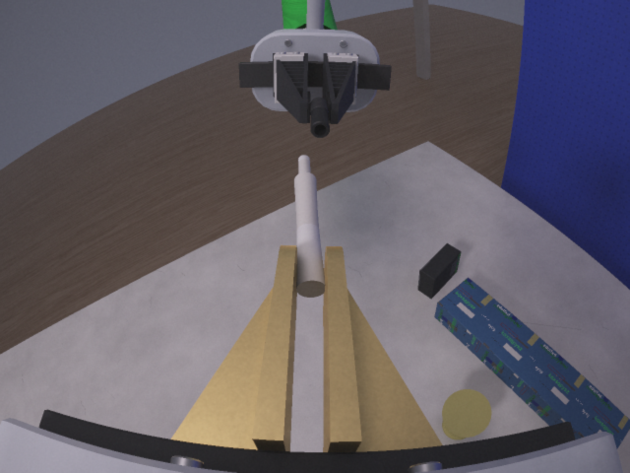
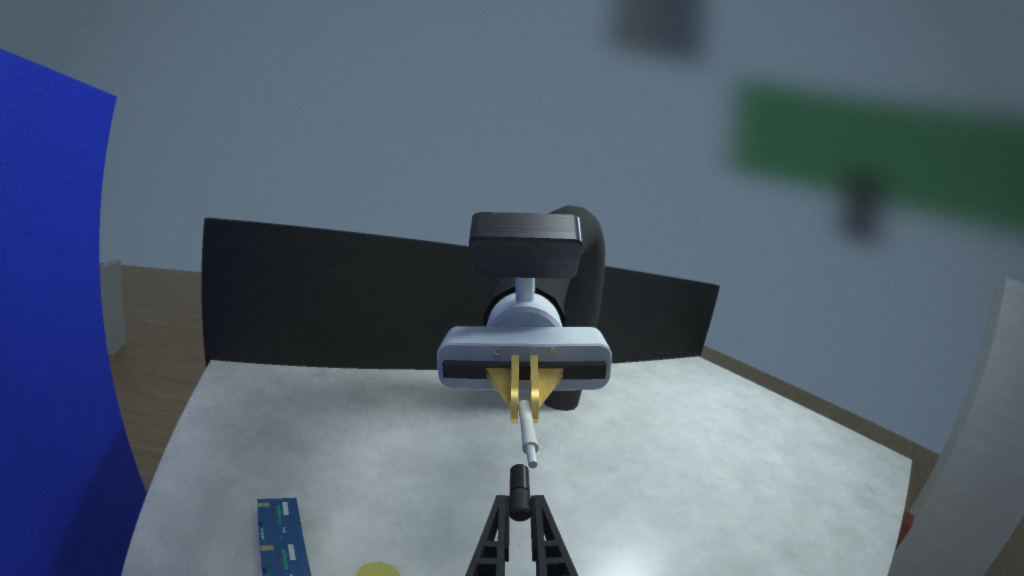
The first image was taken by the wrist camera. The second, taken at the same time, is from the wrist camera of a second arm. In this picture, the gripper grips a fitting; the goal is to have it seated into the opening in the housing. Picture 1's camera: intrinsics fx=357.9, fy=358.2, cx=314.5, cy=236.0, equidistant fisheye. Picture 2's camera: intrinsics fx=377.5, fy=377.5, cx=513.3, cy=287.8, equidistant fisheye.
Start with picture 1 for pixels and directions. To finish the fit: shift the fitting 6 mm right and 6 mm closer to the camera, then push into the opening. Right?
Not yet. Tilt the fitting's tail end 2° left and 2° closer to the camera, pivoting on its tip. Then make that move, and push it straight in.
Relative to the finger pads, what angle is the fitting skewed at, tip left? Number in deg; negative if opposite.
+4
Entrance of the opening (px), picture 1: (320, 130)
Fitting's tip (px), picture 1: (304, 159)
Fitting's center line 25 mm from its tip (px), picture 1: (306, 208)
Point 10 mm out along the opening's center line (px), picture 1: (321, 143)
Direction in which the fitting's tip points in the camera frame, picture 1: [-0.05, -0.72, 0.69]
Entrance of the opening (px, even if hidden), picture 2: (519, 470)
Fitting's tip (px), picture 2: (532, 464)
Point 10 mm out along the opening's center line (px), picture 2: (519, 454)
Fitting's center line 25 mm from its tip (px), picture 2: (528, 433)
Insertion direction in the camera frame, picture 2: [0.00, 0.20, -0.98]
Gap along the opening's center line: 11 mm
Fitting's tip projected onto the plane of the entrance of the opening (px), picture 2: (534, 481)
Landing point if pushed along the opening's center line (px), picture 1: (304, 144)
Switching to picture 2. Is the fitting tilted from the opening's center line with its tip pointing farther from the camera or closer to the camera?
Closer
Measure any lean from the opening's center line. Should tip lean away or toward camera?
away
